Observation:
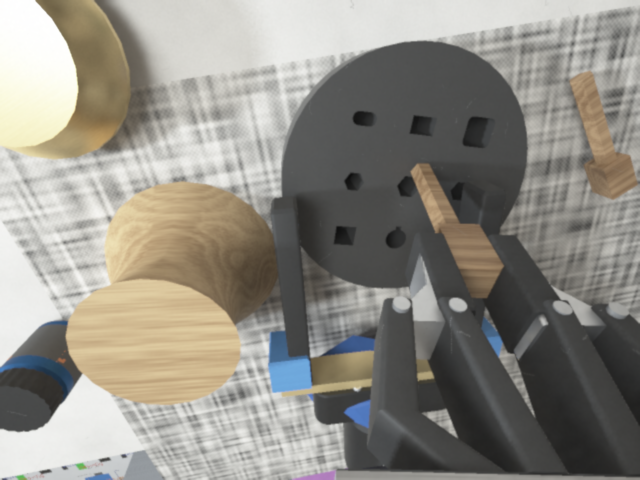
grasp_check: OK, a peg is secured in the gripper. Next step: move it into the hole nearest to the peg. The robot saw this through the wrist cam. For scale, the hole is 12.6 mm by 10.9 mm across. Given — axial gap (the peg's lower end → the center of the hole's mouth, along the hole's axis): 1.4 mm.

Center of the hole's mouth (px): (408, 186)
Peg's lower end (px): (421, 171)
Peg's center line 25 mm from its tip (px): (433, 197)
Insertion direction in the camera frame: [-0.11, -0.44, 0.89]
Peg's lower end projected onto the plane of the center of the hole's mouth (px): (420, 171)
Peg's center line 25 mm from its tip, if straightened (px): (442, 186)
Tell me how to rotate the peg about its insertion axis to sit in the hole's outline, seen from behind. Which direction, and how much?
Clockwise, 6 degrees
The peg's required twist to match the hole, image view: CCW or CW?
CW
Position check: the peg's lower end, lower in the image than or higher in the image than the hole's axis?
Higher
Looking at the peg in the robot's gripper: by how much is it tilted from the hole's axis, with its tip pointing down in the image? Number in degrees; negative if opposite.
-13
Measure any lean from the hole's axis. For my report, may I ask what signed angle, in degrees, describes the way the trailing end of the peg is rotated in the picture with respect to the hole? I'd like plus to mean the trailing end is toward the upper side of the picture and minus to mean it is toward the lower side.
-13°
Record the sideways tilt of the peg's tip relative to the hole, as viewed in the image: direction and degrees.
Right, 7°
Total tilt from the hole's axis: 15°
